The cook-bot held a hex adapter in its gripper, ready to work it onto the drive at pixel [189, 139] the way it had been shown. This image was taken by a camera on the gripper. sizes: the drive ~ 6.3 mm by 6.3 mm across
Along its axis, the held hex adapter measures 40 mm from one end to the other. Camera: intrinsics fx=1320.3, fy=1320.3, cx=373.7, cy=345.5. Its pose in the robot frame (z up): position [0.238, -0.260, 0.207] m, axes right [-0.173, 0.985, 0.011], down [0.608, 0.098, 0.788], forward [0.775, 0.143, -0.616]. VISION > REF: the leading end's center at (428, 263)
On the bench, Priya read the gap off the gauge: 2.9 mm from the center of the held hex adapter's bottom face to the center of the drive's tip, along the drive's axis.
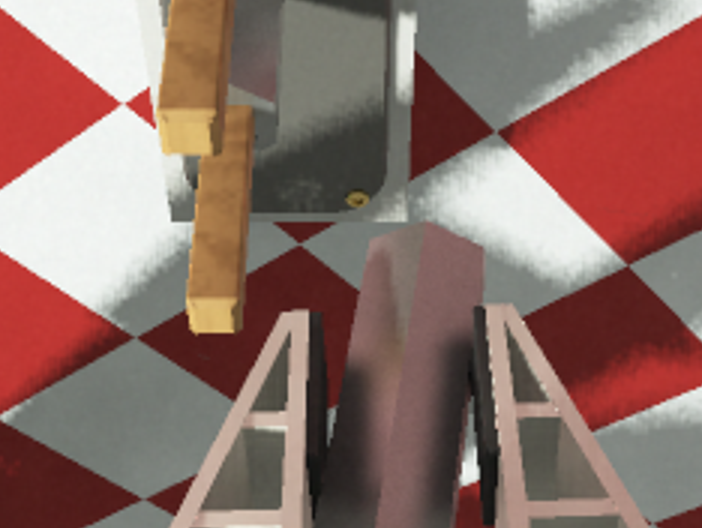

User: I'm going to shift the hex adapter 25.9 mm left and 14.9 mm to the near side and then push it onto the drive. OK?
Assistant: Not yet. Swing the hex adapter's tail end 9 deg right, pivoting on its leading end. Twist it 4 deg clockwise, as seen from its tail end. Then make that move, and push it straight on.

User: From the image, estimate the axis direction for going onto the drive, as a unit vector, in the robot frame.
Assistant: [0.00, 0.00, -1.00]

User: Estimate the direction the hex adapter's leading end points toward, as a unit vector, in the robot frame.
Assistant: [-0.02, 0.15, -0.99]

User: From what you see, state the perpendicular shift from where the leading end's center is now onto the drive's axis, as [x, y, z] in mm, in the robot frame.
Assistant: [-11.7, -27.6, 0.0]

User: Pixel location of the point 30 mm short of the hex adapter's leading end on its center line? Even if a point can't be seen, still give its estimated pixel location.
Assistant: (391, 490)

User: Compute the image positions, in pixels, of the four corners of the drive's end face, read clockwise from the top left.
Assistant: (160, 120), (212, 120), (216, 157), (166, 157)

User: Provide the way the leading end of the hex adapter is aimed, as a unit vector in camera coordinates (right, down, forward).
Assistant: [0.14, -0.78, 0.61]

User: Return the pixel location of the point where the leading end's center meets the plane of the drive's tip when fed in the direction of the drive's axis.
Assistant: (427, 243)

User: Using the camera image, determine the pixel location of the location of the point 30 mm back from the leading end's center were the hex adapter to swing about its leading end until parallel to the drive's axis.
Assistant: (439, 493)
